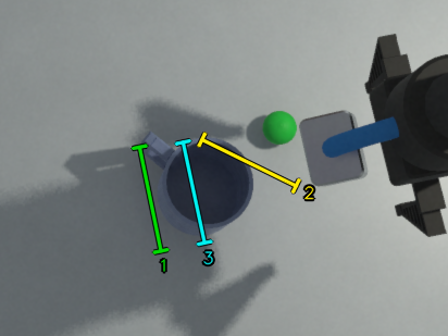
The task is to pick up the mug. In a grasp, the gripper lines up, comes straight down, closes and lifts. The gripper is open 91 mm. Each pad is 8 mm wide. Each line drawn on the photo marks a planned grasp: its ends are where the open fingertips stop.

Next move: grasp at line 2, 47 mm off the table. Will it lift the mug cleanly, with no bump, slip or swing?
No
